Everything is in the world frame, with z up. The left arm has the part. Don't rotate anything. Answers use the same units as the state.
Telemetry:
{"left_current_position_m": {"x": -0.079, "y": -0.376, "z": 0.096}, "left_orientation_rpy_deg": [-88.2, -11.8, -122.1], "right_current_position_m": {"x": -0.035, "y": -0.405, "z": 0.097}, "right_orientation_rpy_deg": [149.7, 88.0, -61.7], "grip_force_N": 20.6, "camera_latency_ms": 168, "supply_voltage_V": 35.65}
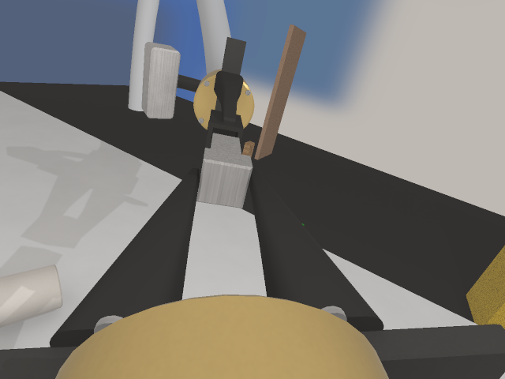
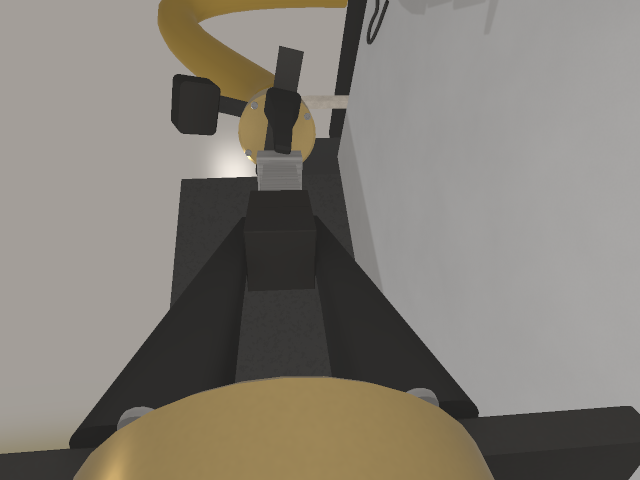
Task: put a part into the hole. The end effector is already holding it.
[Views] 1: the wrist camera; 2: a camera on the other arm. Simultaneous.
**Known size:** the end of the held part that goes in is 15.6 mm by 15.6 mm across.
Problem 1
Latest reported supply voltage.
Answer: 35.65 V

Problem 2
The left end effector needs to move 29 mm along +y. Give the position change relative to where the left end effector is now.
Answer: {"x": 0.000, "y": 0.029, "z": 0.000}
